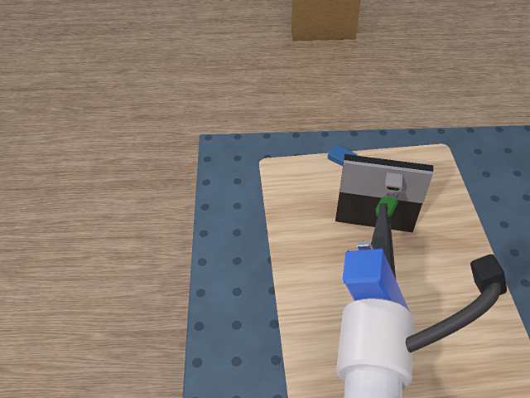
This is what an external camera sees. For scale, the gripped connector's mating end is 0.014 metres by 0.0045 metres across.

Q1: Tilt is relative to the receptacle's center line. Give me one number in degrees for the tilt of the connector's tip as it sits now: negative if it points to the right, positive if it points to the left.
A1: -17°
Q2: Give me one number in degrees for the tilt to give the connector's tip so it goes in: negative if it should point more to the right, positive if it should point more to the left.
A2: +17°
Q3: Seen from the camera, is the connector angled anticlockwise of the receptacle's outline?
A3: Yes
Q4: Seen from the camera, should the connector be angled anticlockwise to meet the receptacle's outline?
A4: No
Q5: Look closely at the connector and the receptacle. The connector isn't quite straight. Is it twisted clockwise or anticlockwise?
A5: anticlockwise
